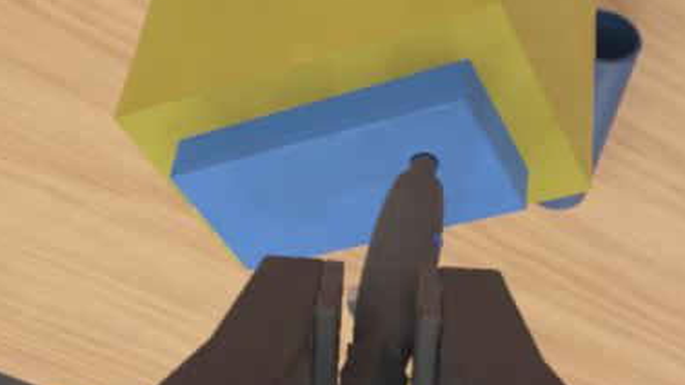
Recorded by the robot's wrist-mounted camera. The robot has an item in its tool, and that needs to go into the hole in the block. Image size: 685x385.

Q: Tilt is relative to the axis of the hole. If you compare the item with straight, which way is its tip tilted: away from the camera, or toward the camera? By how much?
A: Away from the camera, 5 degrees
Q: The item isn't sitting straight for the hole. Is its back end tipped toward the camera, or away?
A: Toward
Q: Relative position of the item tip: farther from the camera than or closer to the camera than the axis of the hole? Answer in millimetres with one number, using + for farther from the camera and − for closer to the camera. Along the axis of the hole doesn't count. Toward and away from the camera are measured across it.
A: -6
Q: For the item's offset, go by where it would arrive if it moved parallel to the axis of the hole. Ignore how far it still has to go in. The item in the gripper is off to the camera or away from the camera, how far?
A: To the camera, 6 mm.
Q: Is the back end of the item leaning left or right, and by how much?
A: Left, 4°
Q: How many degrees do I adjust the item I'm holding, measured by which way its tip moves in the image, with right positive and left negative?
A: -4°
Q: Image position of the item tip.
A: [424, 160]
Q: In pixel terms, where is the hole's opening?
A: [424, 162]
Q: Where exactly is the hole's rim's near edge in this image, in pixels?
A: [425, 152]
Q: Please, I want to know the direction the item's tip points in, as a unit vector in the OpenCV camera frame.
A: [0.19, -0.75, 0.63]
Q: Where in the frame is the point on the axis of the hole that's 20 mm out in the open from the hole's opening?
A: [410, 278]
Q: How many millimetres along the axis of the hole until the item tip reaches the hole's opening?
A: 5 mm
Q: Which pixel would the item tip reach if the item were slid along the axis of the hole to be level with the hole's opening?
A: [427, 134]
